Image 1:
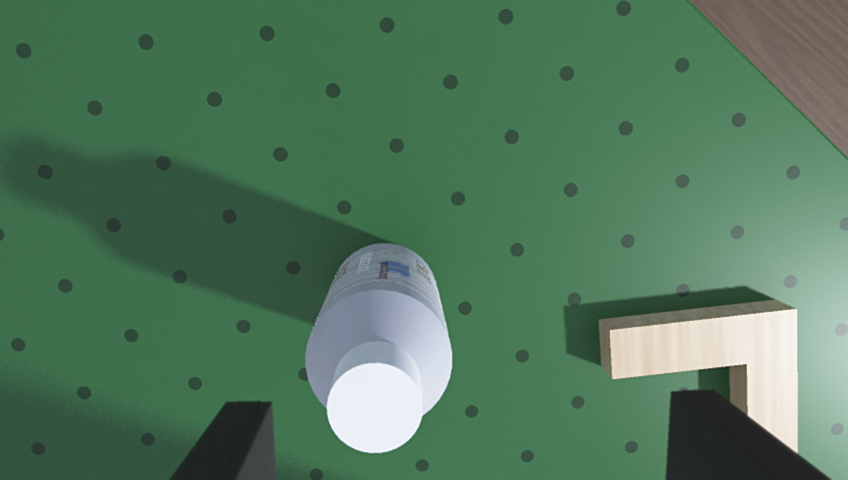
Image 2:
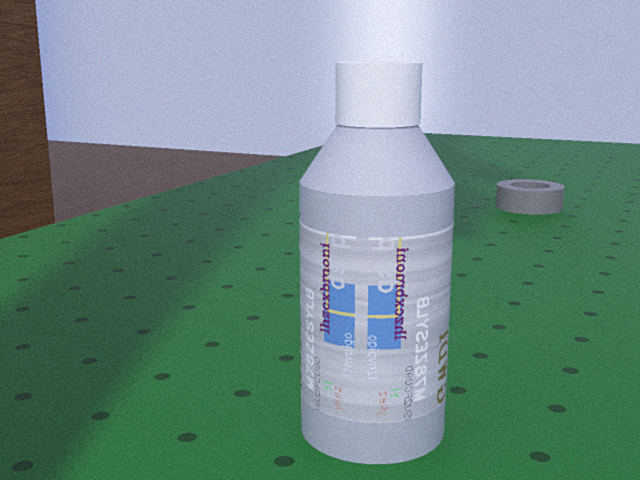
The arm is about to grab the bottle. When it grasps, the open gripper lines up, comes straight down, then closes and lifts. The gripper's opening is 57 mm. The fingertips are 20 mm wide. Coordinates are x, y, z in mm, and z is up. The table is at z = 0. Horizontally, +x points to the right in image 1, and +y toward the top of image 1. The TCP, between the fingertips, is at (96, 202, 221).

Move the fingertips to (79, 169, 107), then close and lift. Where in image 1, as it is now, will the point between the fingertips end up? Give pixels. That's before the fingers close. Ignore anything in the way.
(379, 376)

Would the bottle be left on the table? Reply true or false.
false
